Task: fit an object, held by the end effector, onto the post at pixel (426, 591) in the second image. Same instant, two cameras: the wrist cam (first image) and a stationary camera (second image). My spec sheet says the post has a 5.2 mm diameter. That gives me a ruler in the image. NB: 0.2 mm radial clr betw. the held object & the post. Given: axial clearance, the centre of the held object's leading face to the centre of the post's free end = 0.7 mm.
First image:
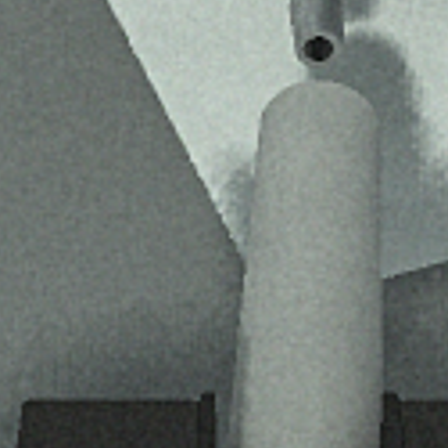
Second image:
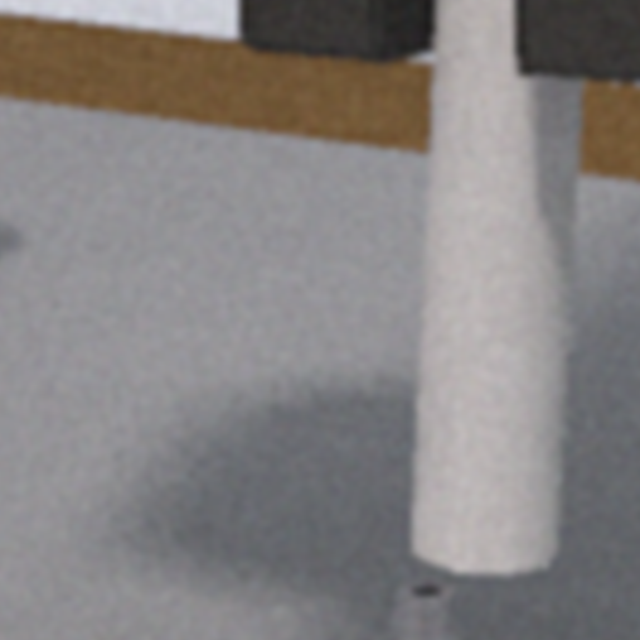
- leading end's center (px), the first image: (320,128)
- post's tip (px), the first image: (318,49)
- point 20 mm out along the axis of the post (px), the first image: (320,204)
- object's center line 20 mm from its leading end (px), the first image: (312,290)
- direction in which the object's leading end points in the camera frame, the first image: [0.08, -0.46, 0.88]
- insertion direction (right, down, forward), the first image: [0.04, -0.47, 0.88]
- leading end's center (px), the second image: (484,550)
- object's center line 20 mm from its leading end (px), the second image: (497,293)
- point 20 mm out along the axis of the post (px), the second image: (429,325)
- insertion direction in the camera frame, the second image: [-0.02, 0.99, 0.16]
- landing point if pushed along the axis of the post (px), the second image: (484,560)
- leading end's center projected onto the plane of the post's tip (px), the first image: (320,122)

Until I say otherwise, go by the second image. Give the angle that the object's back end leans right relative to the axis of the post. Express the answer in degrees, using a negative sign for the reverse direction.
2

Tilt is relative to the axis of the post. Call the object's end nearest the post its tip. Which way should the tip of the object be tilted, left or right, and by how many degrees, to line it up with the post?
Right, 2 degrees

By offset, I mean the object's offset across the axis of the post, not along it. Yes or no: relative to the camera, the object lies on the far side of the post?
Yes

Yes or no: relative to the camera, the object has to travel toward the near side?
Yes

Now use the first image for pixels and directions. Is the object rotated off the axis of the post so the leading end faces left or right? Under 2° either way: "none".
right

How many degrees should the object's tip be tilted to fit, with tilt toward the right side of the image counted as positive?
-2°
